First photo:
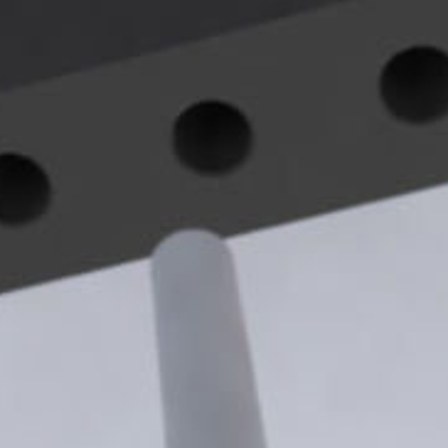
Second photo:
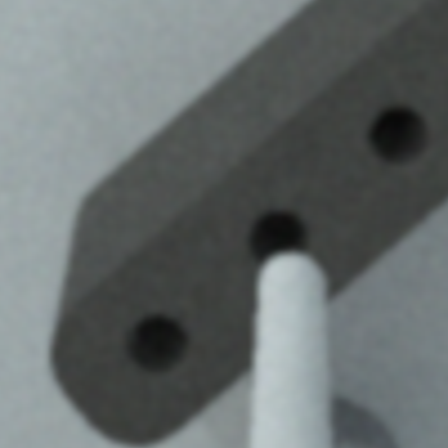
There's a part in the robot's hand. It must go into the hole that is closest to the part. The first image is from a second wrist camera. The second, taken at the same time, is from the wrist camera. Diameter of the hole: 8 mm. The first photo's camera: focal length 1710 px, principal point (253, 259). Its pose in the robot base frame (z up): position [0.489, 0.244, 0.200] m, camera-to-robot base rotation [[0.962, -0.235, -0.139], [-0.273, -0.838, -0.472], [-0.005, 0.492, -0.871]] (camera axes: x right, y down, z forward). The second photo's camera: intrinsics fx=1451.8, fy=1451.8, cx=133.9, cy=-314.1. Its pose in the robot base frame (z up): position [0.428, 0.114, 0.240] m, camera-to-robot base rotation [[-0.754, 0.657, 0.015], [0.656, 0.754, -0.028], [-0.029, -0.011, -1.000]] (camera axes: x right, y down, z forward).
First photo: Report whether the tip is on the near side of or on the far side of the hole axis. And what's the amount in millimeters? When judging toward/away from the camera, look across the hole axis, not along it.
far side, 3 mm
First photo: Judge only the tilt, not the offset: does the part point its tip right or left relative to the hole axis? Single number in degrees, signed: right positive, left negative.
-6
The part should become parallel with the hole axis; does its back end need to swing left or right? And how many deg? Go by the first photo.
left, 6 degrees
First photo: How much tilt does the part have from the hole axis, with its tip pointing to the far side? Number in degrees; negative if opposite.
+1
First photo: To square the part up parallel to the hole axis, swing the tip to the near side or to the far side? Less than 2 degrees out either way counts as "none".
none
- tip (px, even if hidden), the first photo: (191, 262)
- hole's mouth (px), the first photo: (211, 138)
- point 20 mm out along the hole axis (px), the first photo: (205, 235)
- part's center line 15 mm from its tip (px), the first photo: (203, 350)
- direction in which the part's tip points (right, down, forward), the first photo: [-0.10, -0.48, 0.87]
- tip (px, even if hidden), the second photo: (292, 282)
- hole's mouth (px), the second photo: (279, 241)
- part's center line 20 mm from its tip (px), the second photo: (291, 369)
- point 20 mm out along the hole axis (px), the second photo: (291, 304)
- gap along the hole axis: 21 mm
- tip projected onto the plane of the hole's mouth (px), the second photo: (280, 220)
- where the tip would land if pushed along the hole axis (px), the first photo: (199, 161)
